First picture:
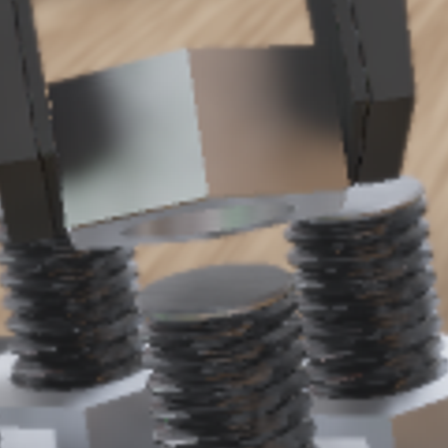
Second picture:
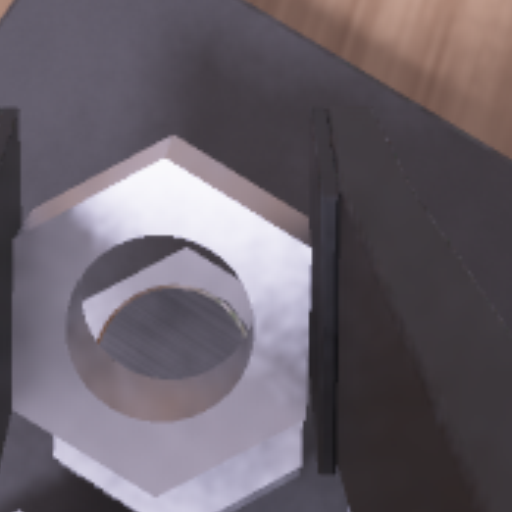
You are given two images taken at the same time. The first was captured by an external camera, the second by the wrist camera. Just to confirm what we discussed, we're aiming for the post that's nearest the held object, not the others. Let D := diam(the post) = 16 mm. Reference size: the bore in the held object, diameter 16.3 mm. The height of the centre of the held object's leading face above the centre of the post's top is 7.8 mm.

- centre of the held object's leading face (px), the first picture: (209, 221)
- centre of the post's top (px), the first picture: (214, 285)
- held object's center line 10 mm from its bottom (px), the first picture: (194, 115)
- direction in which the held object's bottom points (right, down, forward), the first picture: [0.15, 0.97, -0.16]
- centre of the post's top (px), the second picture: (172, 364)
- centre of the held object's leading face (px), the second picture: (169, 292)
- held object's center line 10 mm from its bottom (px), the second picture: (162, 318)
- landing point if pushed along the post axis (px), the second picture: (172, 305)
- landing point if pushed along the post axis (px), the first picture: (220, 301)
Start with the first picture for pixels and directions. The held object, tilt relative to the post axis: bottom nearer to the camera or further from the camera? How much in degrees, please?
nearer, 22°
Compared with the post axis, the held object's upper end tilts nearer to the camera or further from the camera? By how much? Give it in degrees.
further, 22°
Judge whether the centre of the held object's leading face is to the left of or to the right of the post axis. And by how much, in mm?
right, 0.4 mm
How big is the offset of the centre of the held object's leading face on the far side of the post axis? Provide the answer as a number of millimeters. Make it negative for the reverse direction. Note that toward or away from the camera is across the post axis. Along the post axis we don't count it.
-5.6
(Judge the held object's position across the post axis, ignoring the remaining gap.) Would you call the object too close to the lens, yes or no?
Yes
